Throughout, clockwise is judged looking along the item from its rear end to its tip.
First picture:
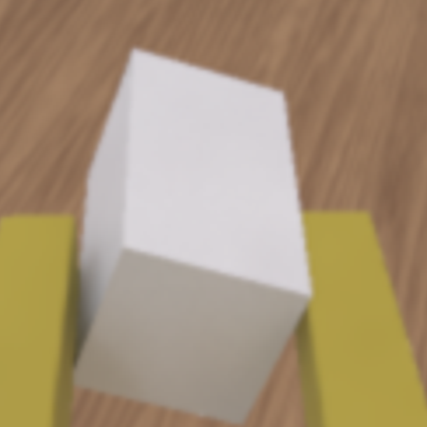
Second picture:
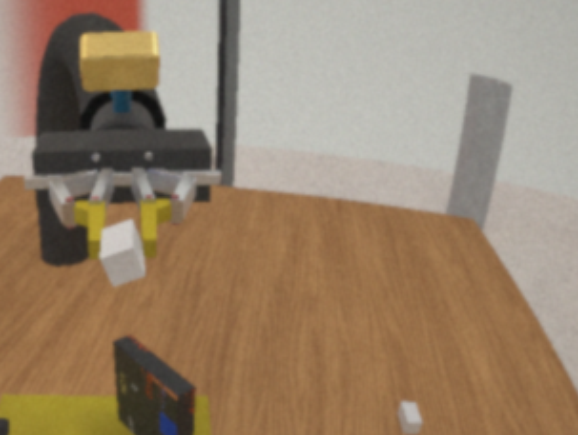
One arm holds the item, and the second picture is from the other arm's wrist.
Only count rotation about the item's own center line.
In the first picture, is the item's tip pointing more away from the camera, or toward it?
Away
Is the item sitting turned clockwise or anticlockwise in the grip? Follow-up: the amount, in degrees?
Clockwise, 20 degrees
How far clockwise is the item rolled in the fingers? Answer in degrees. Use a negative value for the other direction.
20
